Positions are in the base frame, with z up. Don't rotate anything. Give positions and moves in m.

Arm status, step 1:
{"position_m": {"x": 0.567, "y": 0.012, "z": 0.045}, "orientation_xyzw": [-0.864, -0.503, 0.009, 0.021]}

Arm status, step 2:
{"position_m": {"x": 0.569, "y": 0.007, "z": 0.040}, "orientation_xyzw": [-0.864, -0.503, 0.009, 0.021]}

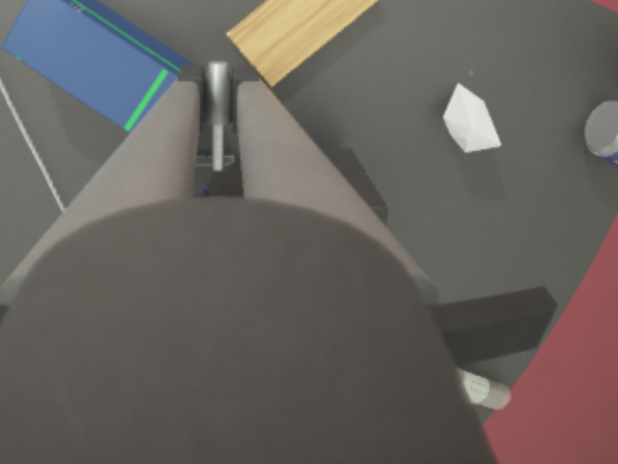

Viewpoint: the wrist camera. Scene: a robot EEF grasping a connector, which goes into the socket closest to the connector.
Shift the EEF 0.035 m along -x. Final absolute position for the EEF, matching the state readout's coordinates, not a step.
{"x": 0.534, "y": 0.007, "z": 0.040}
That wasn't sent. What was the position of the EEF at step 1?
{"x": 0.567, "y": 0.012, "z": 0.045}
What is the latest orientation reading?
[-0.864, -0.503, 0.009, 0.021]
